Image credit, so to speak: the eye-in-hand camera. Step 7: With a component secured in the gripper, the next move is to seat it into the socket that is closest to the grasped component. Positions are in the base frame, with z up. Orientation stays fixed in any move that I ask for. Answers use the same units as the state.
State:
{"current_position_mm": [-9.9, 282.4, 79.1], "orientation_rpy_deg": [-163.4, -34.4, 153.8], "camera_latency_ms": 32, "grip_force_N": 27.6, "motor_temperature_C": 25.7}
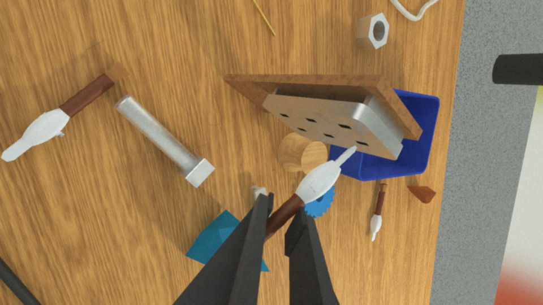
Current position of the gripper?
[-9.9, 282.4, 79.1]
